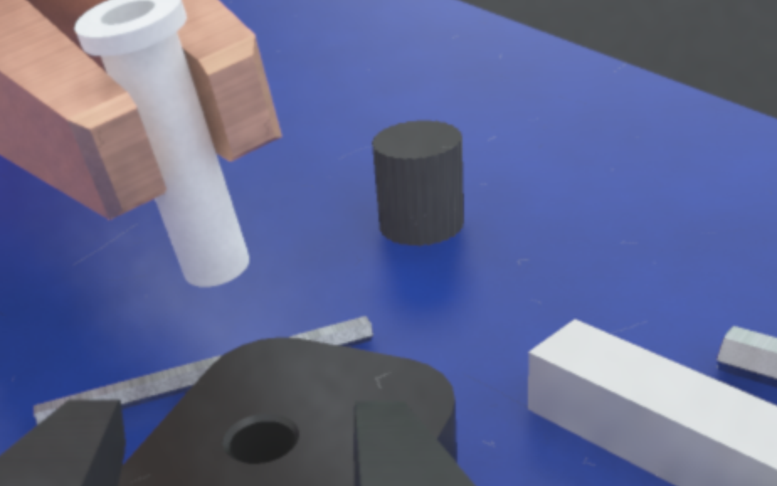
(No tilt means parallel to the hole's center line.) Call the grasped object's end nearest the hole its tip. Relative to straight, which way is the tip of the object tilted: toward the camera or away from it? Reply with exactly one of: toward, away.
away

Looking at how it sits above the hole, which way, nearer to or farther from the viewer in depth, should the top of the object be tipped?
Away from the viewer

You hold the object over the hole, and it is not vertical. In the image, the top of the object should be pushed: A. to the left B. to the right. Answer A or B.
B

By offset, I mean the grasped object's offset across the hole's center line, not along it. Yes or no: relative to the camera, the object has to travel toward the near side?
Yes

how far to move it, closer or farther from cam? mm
closer, 2.5 mm

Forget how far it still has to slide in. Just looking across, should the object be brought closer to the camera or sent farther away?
closer

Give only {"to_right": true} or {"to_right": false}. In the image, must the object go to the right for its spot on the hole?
{"to_right": true}

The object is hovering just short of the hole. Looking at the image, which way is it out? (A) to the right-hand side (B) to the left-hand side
B
